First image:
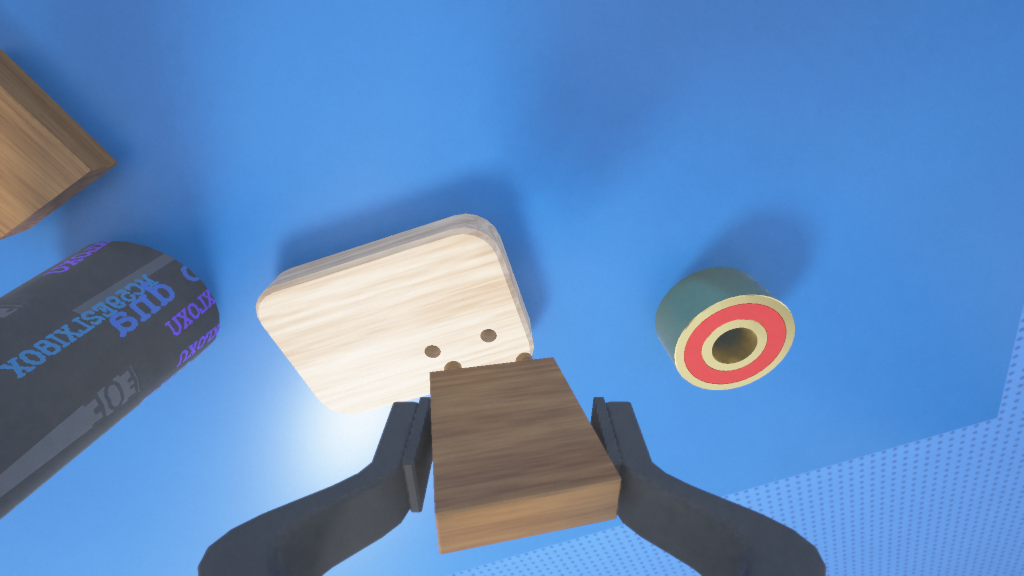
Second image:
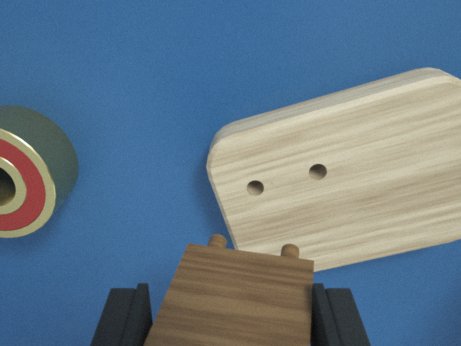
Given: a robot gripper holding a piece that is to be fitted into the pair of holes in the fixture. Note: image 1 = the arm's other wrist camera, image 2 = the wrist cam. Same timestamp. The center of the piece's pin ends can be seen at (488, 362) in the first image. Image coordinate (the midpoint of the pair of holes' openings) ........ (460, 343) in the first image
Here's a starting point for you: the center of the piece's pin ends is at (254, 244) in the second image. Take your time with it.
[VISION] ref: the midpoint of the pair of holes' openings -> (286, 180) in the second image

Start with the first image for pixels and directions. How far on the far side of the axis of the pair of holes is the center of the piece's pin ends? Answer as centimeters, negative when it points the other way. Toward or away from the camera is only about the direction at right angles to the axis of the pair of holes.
-1.1

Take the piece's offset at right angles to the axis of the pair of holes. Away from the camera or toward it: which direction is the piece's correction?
Away from the camera.

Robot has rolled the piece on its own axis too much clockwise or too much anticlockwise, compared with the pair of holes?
clockwise

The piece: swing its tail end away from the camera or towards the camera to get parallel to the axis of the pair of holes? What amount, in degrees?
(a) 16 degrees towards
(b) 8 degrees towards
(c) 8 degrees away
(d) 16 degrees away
c

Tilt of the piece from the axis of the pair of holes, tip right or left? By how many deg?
left, 9 degrees

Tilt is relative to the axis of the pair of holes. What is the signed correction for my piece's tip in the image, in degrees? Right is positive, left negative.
9°
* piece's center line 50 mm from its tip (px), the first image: (530, 512)
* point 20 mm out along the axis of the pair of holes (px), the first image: (455, 383)
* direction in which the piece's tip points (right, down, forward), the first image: [-0.20, -0.38, 0.90]
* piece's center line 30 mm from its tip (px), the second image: (233, 332)
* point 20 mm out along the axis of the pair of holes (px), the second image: (291, 211)
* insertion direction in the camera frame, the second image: [0.04, -0.43, 0.90]
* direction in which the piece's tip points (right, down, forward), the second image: [0.20, -0.52, 0.83]
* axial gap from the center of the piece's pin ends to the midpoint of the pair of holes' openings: 2.2 cm
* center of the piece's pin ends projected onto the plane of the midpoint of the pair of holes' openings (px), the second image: (253, 205)
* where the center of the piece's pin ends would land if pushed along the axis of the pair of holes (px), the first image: (489, 320)
